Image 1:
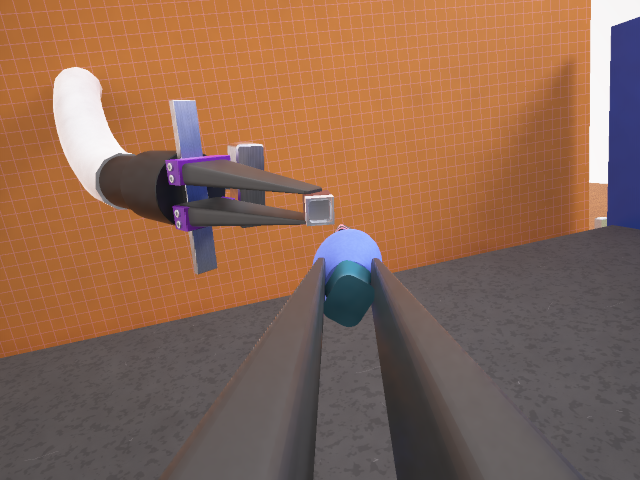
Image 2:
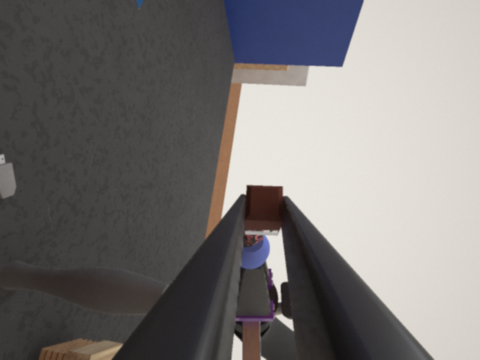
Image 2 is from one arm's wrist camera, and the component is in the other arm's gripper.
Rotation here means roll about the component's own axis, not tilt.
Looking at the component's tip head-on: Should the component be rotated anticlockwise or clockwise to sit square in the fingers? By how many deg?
clockwise, 29°
